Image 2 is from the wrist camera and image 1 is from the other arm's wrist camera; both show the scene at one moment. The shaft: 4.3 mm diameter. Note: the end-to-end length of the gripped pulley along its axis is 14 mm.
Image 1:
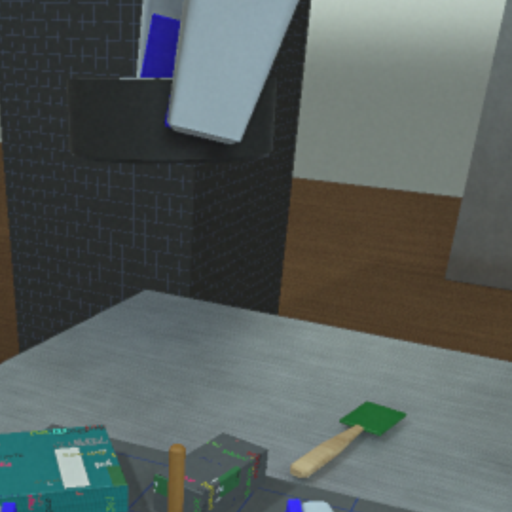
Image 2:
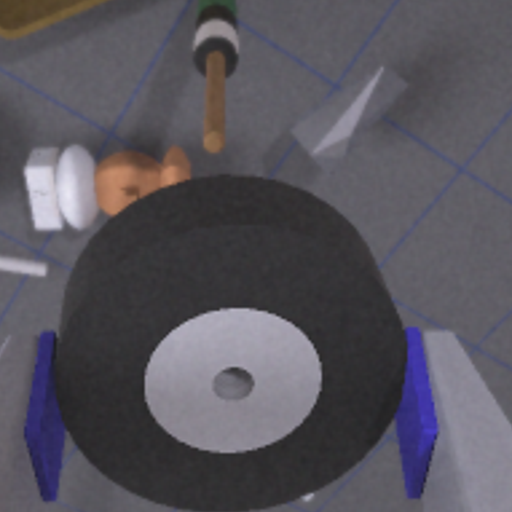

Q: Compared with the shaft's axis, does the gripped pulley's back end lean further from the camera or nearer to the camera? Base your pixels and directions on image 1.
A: Further

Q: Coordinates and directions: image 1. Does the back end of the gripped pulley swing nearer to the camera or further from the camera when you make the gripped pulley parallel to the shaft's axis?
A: Nearer

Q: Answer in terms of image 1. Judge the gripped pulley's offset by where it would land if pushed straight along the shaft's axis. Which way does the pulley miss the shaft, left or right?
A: left

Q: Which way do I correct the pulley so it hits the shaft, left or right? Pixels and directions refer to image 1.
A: right
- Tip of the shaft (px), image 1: (177, 445)
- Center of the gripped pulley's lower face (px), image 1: (170, 154)
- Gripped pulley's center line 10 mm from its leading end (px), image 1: (171, 100)
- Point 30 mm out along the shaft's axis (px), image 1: (181, 334)
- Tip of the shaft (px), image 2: (214, 143)
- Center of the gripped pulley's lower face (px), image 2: (224, 322)
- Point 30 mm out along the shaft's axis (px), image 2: (212, 213)
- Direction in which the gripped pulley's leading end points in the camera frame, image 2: [-0.08, -0.58, 0.81]
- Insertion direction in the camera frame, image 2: [0.00, -0.59, 0.81]
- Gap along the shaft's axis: 6.9 cm
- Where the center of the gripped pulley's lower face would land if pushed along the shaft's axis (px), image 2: (224, 127)
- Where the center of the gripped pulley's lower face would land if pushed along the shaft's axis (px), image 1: (163, 442)

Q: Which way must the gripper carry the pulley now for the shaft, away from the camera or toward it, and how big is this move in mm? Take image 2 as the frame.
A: Away from the camera, 3 mm.
